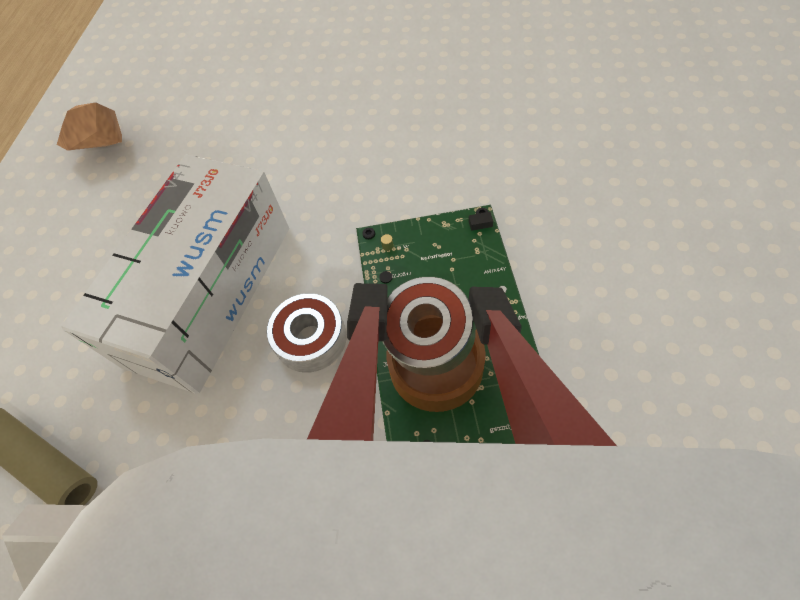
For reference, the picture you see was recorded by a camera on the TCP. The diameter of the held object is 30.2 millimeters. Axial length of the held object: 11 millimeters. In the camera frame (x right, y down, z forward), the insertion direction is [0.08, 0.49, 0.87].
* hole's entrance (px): [435, 353]
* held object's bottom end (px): [430, 331]
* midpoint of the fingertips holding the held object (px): [428, 294]
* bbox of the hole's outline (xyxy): [394, 316, 477, 393]
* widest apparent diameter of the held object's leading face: 90 px
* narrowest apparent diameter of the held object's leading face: 84 px
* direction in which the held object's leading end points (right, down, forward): [0.20, 0.35, 0.91]
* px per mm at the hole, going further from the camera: 2.5
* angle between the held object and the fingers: 46 deg
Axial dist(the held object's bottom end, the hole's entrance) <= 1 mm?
no
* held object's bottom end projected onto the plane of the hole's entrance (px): [431, 353]
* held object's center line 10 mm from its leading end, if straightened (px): [429, 317]
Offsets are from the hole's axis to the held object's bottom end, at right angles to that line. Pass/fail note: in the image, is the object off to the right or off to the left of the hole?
Off to the left
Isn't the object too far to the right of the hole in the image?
No
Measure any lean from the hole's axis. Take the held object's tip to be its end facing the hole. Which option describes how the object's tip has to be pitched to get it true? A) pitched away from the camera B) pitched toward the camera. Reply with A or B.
B
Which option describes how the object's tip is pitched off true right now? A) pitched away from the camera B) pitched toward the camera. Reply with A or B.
A
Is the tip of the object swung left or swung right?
It's swung right.
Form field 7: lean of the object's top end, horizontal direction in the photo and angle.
Left, 7°
